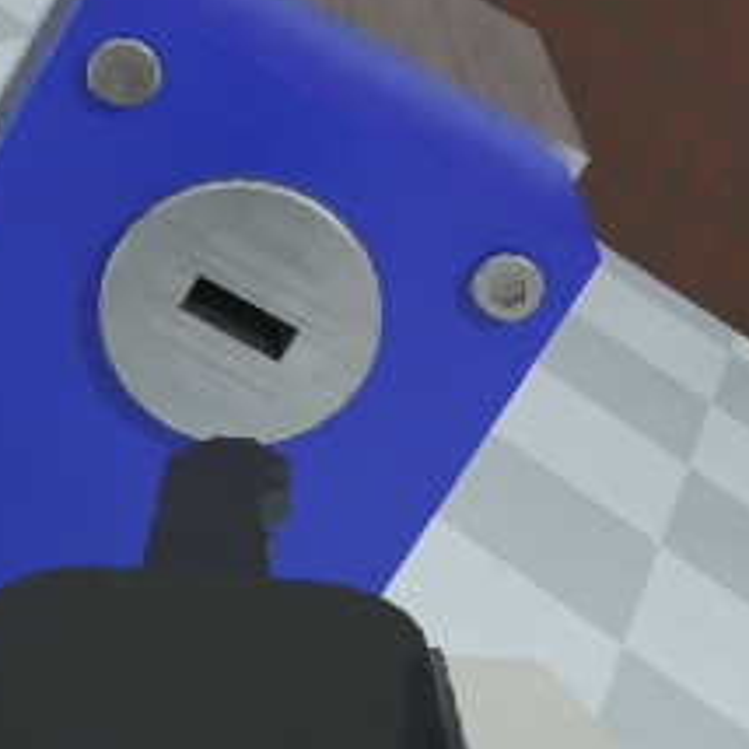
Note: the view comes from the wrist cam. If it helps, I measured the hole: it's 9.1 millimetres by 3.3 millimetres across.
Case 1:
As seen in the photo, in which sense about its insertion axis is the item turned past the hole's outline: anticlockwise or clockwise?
anticlockwise
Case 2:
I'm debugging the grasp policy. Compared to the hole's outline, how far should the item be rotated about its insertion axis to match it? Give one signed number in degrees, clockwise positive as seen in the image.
28°
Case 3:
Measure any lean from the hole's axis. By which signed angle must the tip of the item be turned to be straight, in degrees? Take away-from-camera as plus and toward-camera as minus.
+4°
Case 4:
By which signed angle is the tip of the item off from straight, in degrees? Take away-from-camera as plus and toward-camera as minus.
-4°
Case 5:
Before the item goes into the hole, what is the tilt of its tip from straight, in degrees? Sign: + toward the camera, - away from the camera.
+4°
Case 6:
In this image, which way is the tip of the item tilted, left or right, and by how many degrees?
Right, 3 degrees
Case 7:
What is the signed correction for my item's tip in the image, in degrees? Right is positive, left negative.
-3°
